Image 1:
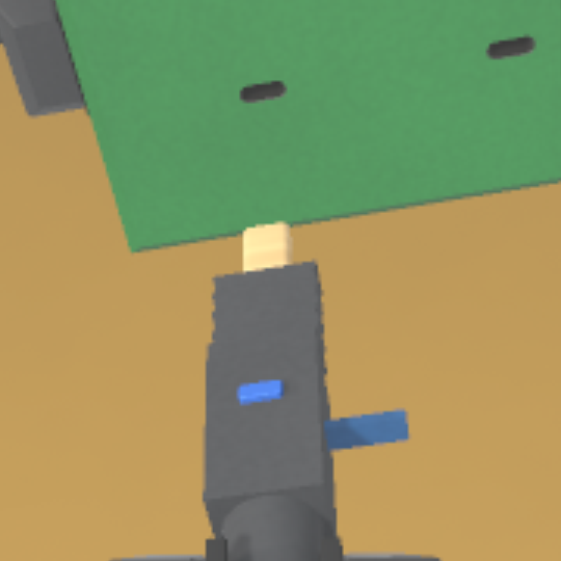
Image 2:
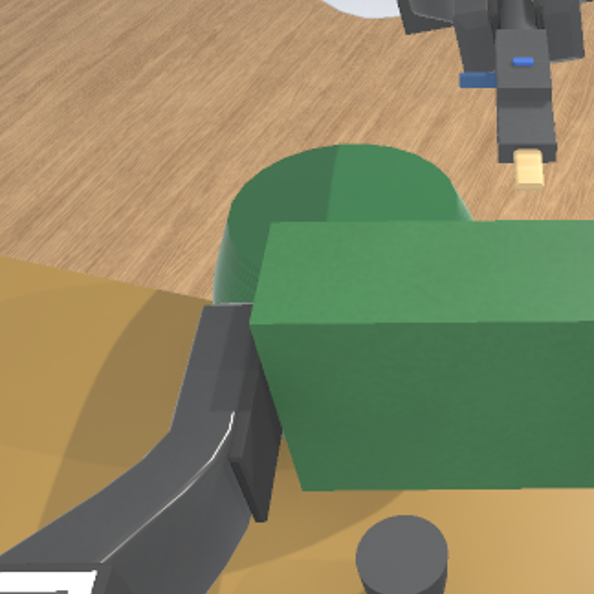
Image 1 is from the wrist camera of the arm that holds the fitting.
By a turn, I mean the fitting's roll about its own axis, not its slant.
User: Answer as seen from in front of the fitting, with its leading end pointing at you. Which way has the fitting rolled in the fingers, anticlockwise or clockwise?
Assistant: clockwise
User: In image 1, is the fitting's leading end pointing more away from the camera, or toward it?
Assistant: away
